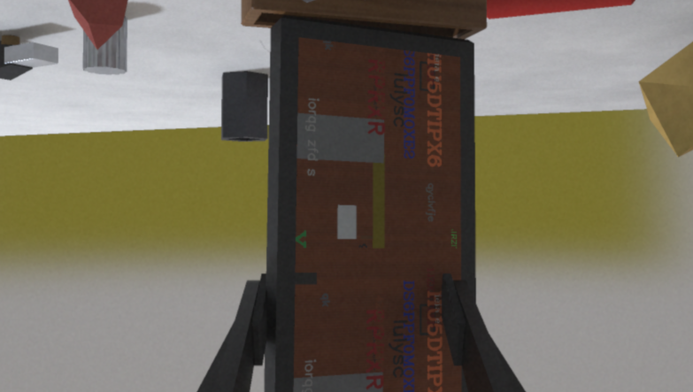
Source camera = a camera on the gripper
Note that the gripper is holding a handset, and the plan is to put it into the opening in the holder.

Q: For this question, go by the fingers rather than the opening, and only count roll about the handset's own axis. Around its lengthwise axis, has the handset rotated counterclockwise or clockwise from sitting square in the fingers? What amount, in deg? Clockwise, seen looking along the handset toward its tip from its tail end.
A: 22° clockwise

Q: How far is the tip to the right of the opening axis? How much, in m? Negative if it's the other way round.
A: 0.0025

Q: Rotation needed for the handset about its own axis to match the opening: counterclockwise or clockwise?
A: Counterclockwise

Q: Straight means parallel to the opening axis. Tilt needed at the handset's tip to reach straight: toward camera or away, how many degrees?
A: Toward, 3°

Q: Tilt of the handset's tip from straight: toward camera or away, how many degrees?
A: Away, 3°
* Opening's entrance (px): x=365, y=27
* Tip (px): x=375, y=31
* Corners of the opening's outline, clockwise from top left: x=263, y=13, x=470, y=30, x=453, y=39, x=256, y=24
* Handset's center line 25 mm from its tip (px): x=375, y=135
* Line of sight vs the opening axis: 75°
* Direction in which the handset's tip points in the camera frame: [0.01, -1.00, 0.08]
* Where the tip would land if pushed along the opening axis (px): x=375, y=27
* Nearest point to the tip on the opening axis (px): x=365, y=30
